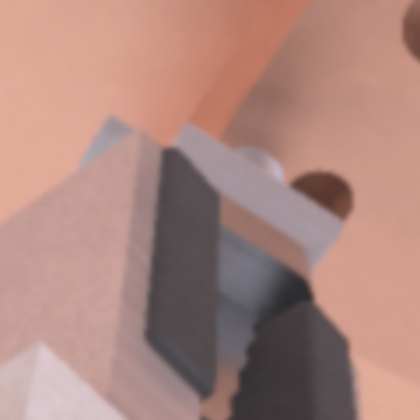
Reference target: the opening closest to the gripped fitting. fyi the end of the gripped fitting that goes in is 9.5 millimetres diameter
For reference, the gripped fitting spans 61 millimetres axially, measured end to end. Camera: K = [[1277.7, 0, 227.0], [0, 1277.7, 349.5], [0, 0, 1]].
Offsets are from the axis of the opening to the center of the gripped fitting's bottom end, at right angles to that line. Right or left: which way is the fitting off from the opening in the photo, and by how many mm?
Left, 9.2 mm
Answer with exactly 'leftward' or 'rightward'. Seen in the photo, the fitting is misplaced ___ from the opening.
leftward
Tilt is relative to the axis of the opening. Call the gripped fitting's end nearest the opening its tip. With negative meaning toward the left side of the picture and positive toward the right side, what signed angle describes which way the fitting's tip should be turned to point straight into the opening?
-8°
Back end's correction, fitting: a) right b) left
a
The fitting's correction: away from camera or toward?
Away from the camera.
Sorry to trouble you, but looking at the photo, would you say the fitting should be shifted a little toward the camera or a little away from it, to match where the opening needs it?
away
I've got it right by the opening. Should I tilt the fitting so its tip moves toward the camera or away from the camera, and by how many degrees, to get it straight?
Tip toward the camera, 12°
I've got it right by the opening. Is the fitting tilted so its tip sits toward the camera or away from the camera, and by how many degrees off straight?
Tip away from the camera, 12°
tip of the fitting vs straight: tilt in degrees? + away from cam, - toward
+12°
